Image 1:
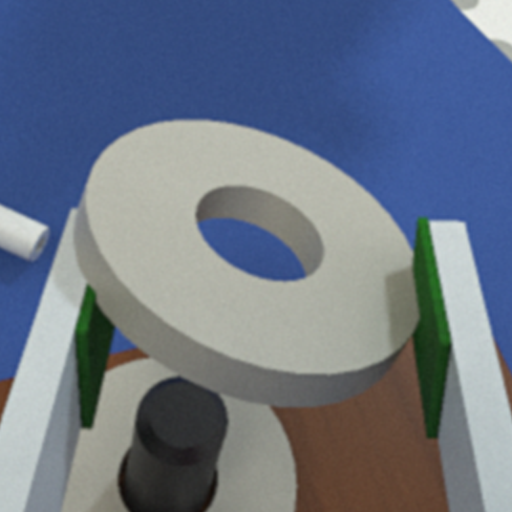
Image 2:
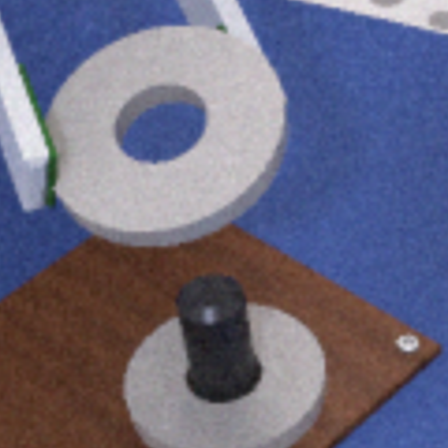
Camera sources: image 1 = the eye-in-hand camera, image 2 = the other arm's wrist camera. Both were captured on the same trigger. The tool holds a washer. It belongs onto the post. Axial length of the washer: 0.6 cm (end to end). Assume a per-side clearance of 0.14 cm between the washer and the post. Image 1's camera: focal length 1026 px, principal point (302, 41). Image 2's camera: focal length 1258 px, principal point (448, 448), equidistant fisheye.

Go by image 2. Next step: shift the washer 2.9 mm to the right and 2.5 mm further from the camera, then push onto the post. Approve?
No. Tilt the washer's upper end 6.9° to the right and 18.7° further from the camera, pivoting on its leading end. Then make that move, and guide it straight on.
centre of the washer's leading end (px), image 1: (244, 264)
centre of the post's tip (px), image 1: (183, 414)
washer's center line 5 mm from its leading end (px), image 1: (258, 235)
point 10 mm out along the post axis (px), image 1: (190, 384)
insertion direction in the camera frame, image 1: [-0.18, 0.69, 0.70]
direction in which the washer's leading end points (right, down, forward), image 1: [-0.37, 0.82, 0.44]
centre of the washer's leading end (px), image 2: (167, 140)
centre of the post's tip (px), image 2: (209, 291)
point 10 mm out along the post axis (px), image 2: (202, 254)
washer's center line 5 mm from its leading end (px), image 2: (161, 125)
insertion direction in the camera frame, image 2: [-0.01, 0.63, 0.77]
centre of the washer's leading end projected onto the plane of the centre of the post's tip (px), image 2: (196, 301)
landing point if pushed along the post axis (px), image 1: (206, 405)
